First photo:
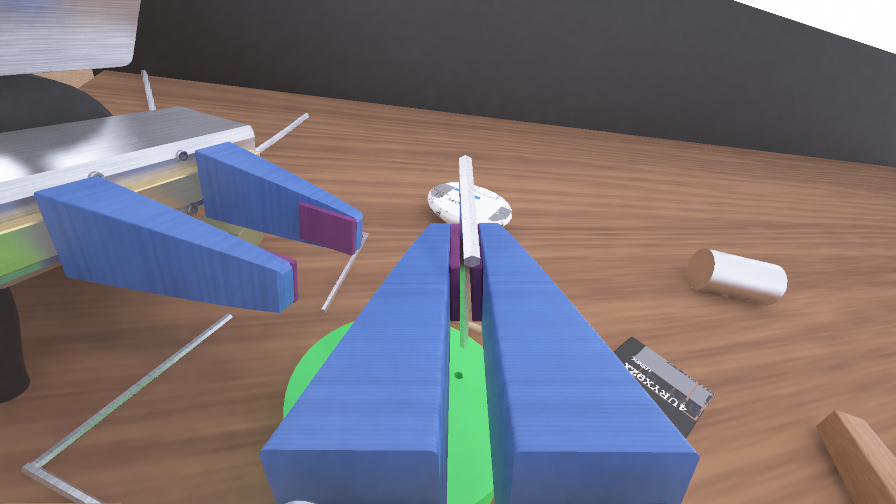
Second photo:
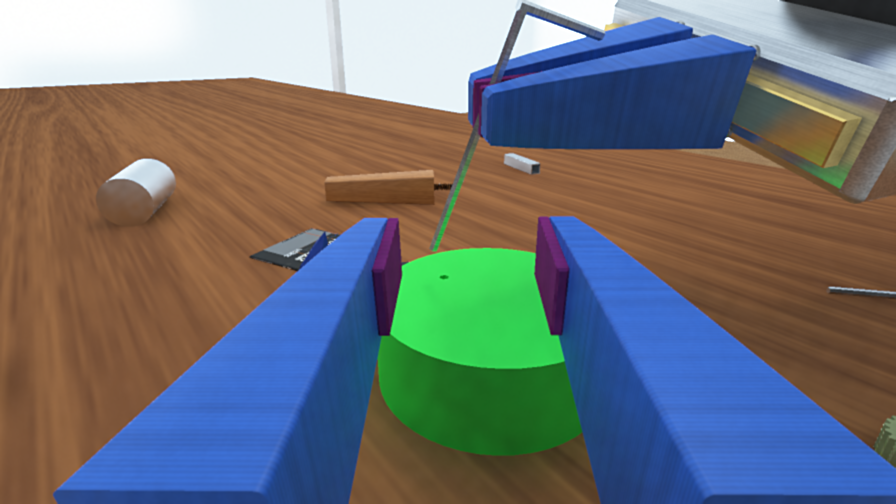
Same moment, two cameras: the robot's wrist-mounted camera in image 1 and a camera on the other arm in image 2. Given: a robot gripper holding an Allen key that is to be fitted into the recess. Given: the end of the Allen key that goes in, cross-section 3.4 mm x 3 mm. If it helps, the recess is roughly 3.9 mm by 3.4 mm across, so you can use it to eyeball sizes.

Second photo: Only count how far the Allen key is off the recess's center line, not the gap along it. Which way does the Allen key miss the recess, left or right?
left
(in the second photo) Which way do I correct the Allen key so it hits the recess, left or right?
right
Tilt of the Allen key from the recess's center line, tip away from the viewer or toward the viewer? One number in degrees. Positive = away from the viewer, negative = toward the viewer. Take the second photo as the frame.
8
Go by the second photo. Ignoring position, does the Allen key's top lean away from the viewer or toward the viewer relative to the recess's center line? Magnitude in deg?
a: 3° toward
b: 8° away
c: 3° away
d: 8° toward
d
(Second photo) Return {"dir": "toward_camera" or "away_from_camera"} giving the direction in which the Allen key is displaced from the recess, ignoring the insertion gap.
{"dir": "toward_camera"}
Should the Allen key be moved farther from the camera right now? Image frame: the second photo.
Yes
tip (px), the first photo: (463, 345)
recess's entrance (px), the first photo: (458, 375)
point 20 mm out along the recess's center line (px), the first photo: (470, 339)
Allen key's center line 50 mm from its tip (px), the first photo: (464, 261)
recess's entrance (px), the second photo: (444, 277)
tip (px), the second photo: (433, 249)
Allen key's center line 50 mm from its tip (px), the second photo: (481, 120)
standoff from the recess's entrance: 12 mm
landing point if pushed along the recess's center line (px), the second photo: (433, 279)
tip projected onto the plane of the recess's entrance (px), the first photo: (457, 366)
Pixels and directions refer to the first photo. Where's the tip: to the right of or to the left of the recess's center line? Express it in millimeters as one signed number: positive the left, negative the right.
2
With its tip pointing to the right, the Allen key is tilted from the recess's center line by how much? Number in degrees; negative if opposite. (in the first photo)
8
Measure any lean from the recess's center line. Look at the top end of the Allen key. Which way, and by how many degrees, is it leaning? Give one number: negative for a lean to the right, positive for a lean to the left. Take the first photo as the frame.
+8°
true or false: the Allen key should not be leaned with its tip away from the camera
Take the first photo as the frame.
true
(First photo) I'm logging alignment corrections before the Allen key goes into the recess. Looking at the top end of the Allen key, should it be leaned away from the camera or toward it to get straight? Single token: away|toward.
away
